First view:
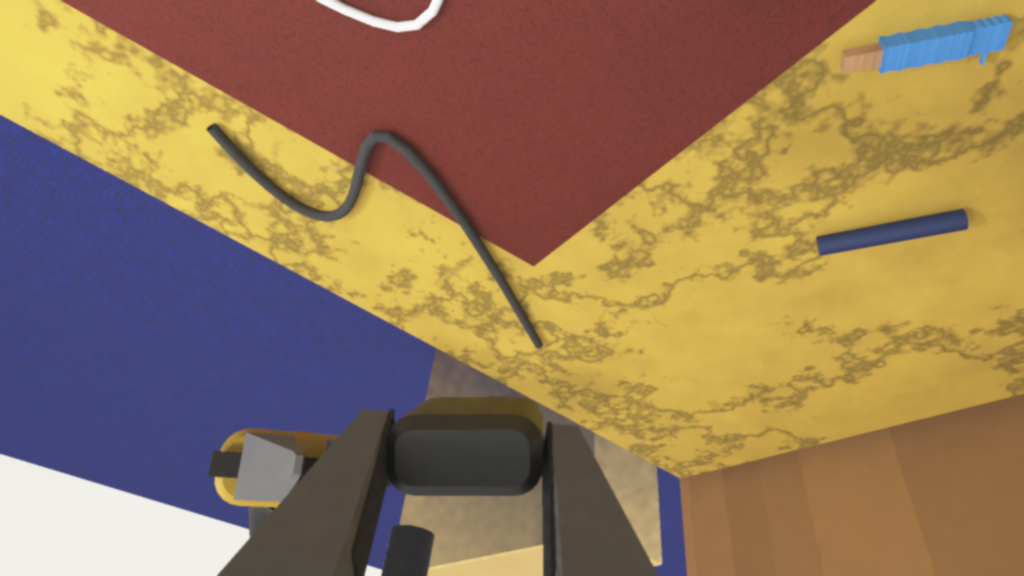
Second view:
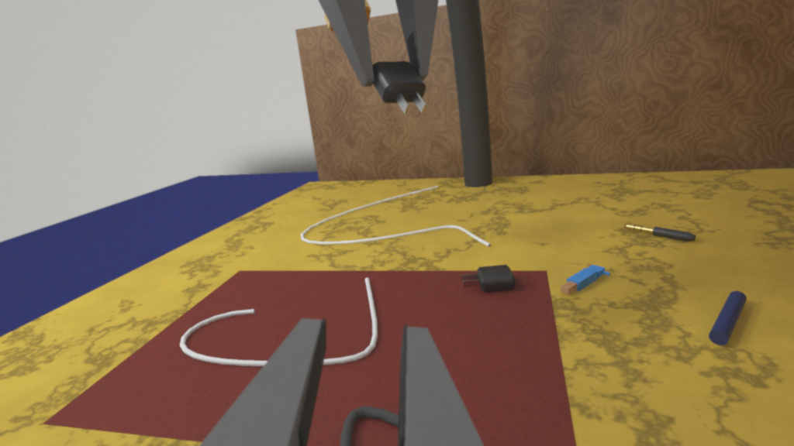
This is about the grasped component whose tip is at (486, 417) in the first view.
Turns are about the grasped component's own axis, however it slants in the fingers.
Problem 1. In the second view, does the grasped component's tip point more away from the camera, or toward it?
toward
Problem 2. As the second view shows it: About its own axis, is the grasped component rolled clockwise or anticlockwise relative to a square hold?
clockwise
